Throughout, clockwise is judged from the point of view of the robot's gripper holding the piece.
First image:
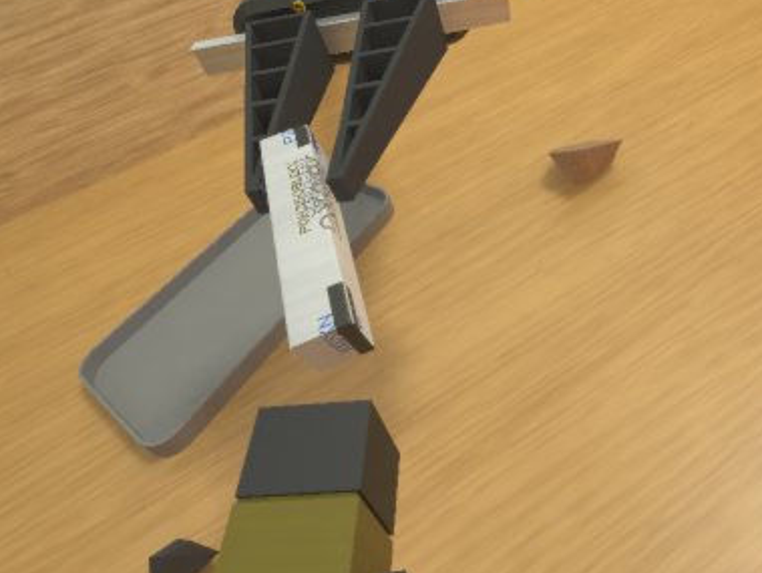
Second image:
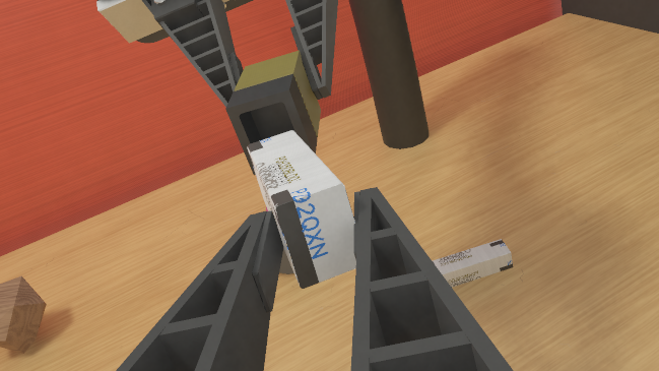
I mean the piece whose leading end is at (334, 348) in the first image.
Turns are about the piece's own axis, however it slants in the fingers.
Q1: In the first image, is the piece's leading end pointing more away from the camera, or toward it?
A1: Toward
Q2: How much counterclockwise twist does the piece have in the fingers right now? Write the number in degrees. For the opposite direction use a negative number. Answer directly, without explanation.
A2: 2
